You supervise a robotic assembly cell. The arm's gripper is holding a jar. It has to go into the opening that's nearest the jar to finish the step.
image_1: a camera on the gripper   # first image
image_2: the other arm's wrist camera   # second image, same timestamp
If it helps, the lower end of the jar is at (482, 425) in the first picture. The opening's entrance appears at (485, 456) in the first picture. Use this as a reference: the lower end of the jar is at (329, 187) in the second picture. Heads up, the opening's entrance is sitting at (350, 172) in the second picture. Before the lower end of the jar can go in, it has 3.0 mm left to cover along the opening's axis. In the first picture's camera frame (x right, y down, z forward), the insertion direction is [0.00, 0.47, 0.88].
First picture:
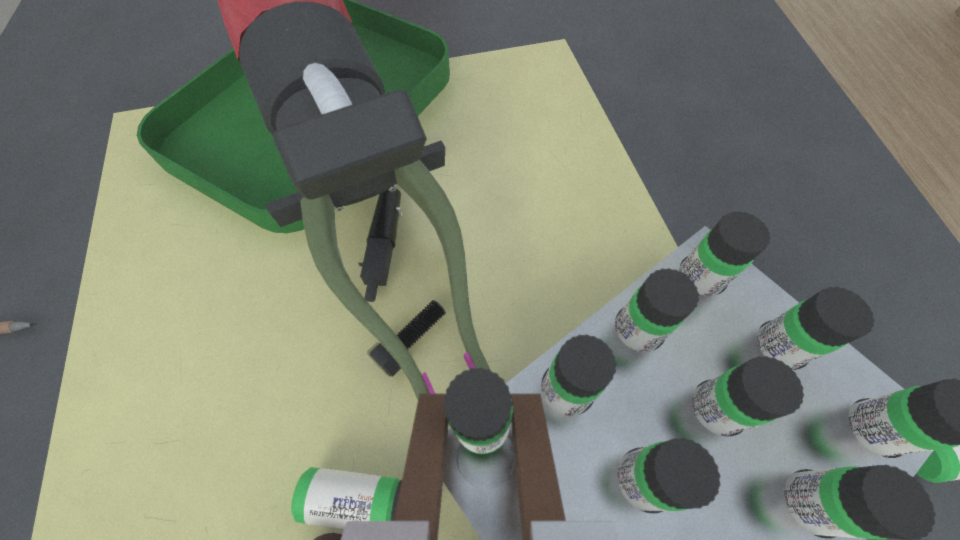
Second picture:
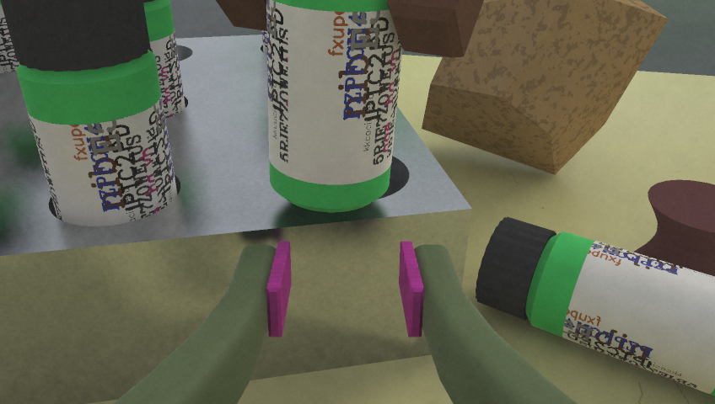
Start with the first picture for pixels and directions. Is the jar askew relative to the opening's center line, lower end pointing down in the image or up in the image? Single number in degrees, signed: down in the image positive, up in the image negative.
-2
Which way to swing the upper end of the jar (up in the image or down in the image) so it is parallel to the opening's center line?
up
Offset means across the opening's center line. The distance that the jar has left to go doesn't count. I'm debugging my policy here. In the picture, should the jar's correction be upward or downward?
Downward
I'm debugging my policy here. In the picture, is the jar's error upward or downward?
Upward
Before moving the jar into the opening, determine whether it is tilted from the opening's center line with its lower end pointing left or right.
right
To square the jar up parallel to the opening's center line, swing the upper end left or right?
right
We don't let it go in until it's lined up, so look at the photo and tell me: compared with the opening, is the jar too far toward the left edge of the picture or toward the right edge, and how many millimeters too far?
Toward the left edge, 1 mm
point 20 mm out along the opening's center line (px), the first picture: (486, 451)
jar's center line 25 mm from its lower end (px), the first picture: (480, 417)
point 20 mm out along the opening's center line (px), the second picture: (351, 86)
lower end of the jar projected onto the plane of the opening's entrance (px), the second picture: (329, 199)
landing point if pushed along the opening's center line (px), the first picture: (482, 426)
